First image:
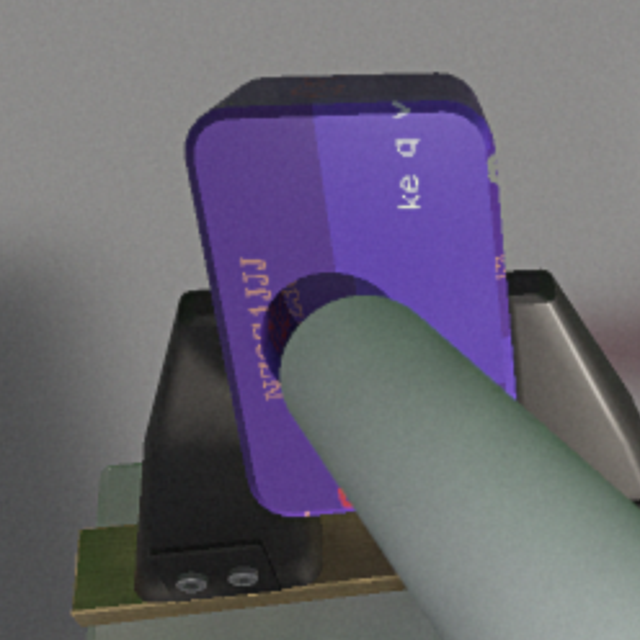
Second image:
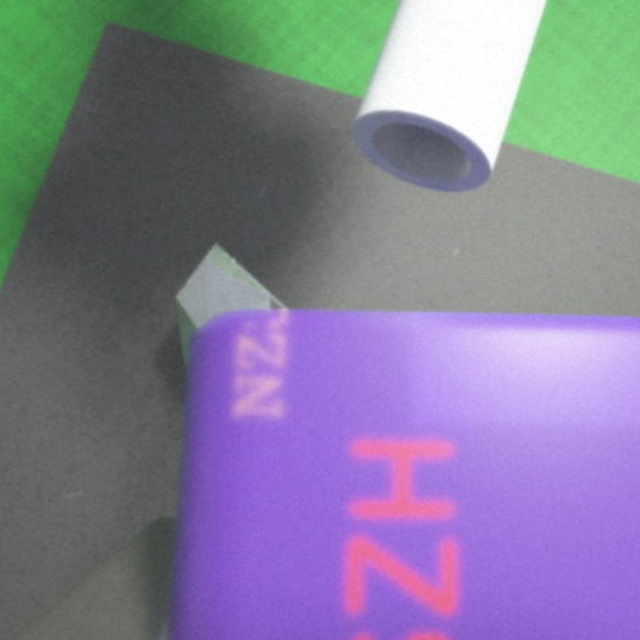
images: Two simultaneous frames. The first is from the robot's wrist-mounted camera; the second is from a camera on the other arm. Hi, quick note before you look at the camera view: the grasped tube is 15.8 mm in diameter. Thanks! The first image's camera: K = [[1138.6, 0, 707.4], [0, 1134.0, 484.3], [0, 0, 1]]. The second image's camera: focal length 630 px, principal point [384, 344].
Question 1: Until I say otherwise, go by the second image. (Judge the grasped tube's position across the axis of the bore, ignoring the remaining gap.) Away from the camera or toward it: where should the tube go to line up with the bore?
Toward it

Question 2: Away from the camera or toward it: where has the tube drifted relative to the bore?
Away from it

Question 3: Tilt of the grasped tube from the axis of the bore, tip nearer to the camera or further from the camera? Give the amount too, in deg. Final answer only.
0°

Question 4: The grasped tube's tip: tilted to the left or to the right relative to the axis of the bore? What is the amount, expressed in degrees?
18° left
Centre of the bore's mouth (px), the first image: [336, 342]
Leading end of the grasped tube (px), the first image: [363, 373]
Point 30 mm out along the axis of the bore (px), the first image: [315, 436]
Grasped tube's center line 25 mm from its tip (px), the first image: [448, 470]
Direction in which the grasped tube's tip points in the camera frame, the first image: [-0.51, -0.39, 0.77]
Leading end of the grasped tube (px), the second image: [420, 154]
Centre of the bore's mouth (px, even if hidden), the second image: [376, 370]
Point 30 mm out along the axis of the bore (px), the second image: [380, 86]
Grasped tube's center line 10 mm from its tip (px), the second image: [447, 75]
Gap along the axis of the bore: 25 mm
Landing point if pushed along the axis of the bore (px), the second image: [421, 378]
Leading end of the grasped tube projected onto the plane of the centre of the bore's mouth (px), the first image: [372, 305]
